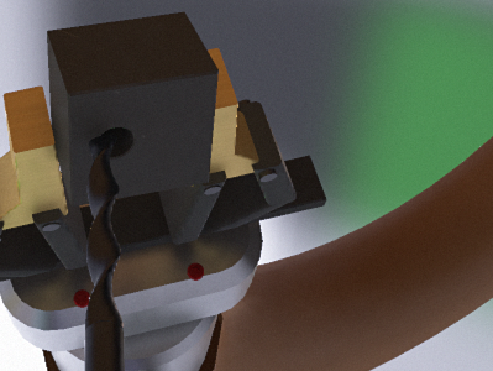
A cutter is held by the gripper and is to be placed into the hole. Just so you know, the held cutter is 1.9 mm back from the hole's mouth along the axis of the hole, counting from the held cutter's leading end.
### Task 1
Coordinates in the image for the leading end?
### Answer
[102, 140]
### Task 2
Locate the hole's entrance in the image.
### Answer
[115, 143]
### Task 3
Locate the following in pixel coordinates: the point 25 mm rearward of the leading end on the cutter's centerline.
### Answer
[103, 235]
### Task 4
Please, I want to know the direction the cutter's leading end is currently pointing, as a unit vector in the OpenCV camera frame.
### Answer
[-0.01, -0.55, 0.83]
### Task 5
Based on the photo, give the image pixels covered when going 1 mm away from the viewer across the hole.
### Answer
3.6
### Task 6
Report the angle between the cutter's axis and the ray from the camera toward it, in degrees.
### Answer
41.0
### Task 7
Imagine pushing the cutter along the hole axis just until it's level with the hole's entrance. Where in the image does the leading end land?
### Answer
[100, 134]
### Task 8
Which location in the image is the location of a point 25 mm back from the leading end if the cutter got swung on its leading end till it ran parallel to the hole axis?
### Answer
[136, 233]
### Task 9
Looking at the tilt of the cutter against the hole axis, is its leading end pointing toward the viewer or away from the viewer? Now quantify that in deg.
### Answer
4.1 degrees away
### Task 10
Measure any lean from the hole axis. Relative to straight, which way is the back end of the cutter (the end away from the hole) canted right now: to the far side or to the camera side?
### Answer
Camera side
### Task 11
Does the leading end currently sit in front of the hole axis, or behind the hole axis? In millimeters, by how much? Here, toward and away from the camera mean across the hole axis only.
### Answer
4 mm in front
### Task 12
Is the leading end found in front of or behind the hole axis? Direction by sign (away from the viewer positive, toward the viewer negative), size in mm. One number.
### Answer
-4
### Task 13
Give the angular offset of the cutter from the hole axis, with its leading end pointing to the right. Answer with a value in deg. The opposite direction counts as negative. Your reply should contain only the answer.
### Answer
12.7
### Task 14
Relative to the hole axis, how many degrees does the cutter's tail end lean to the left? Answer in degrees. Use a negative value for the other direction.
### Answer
12.7
